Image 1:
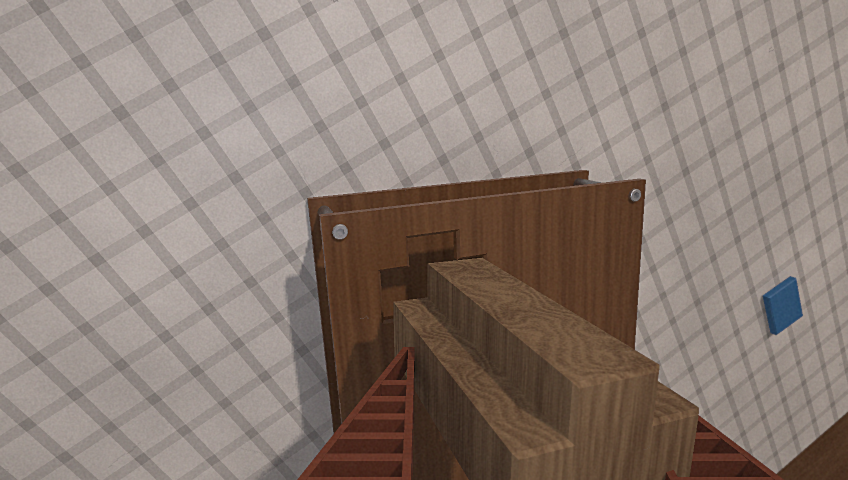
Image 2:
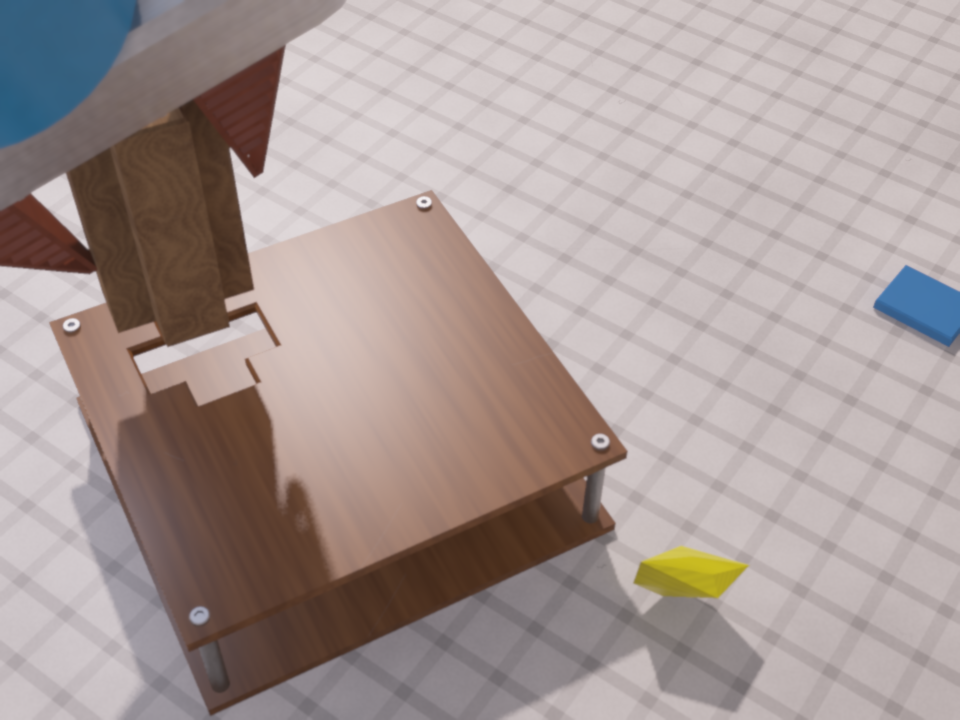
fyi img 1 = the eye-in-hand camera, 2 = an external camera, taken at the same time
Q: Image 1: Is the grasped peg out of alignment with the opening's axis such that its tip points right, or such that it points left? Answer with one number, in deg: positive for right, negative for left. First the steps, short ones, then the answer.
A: Tip at (453, 319)
50 mm back along its center line: (544, 409)
If it were straight, that would be at (544, 409)
The difference has a component of 0.0 px right
At about 4.24 px/mm, that's 0.0 / 4.24 = 0.0 mm
Its tail end leans asin(0.0 / 50) = 0° that way
Final answer: 0
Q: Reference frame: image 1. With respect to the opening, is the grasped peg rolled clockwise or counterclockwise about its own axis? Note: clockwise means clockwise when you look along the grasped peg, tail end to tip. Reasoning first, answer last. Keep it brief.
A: Across its tip, its midline runs from (395, 328) to (507, 312)
Matched to the opening, that would run from (395, 331) to (507, 309)
So it's rolled about 3° clockwise
Final answer: Clockwise
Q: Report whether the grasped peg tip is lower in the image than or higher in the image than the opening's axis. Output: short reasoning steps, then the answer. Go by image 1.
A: Tip at (453, 319), opening at (435, 288)
Gap along the axis ≈ 25.5 mm
Pushed straight in, it lands at (425, 292)
Its miss has a component of 3.2 px down in the image
Scale that way ≈ 2.7 px/mm
Offset = 3.2 / 2.7 = 1.2 mm
Final answer: Lower
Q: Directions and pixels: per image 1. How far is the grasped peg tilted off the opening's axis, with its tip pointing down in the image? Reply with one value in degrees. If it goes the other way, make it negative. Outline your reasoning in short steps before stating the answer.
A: Tip at (453, 319)
50 mm back along its center line: (544, 409)
If it were straight, that would be at (544, 409)
The difference has a component of 0.0 px up in the image
At about 4.25 px/mm, that's 0.0 / 4.25 = 0.0 mm
Its tail end leans asin(0.0 / 50) = 0° that way
Final answer: 0
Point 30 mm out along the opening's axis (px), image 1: (470, 320)
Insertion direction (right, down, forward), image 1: [-0.32, -0.23, 0.92]
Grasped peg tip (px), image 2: (178, 292)
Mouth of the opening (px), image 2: (204, 346)
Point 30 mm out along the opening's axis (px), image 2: (187, 274)
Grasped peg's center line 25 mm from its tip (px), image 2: (162, 225)
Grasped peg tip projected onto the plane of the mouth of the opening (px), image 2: (193, 353)
